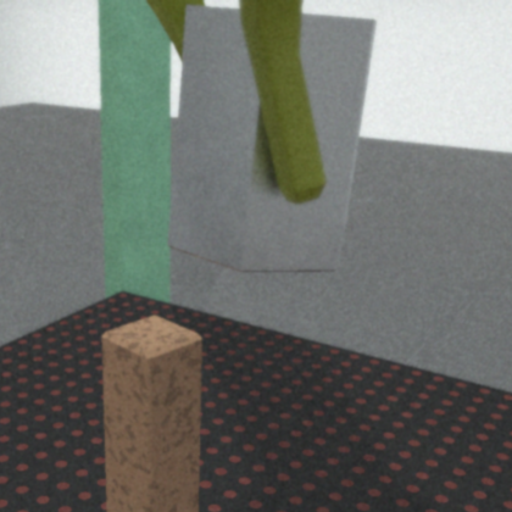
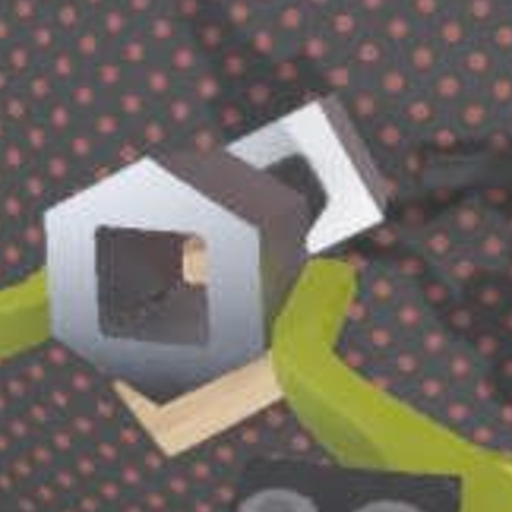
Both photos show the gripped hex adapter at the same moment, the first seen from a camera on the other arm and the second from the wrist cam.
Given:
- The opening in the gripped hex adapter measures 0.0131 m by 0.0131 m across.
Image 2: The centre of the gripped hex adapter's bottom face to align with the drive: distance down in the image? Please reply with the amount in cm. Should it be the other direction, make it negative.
1.4
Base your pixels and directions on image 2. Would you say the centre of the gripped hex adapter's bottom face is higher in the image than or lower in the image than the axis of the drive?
Higher
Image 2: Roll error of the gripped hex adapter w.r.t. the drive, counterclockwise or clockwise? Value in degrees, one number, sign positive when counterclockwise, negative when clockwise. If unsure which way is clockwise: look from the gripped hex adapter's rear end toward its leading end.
-27
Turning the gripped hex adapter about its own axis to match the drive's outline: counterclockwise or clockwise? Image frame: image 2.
Counterclockwise
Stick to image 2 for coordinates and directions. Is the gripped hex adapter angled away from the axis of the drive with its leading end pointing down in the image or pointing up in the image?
Down
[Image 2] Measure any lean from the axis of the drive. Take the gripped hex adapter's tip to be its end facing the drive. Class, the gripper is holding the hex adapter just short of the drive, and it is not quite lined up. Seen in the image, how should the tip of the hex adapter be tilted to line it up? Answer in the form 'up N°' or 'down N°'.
up 4°
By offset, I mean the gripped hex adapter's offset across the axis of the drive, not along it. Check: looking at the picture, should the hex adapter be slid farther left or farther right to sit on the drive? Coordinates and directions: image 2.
Farther left
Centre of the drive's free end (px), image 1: [151, 332]
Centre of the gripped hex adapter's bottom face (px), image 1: [257, 247]
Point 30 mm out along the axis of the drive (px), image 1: [151, 157]
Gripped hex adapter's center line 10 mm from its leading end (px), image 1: [265, 183]
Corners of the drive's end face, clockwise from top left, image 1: [106, 331], [154, 315], [197, 333], [148, 351]
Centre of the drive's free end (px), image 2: [189, 294]
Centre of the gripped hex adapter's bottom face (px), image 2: [225, 242]
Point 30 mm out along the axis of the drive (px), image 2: [132, 352]
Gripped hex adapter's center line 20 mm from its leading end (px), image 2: [186, 265]
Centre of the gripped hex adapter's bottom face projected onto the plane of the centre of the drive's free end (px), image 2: [249, 218]
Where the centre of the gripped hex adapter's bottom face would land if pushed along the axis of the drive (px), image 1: [252, 350]
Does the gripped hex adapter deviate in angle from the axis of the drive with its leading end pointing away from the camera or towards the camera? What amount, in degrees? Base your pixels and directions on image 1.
2° towards
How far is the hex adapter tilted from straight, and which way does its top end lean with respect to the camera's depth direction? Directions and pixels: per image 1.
2 degrees, top end away from the camera
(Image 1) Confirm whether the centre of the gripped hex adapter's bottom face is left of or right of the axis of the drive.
Right
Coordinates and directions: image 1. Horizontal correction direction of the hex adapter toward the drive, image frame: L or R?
L
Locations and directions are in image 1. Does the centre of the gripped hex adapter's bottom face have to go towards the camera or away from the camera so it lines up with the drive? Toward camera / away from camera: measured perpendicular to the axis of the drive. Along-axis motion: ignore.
Away
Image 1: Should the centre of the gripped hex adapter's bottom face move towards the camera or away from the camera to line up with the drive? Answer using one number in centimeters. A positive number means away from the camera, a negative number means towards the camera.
0.7
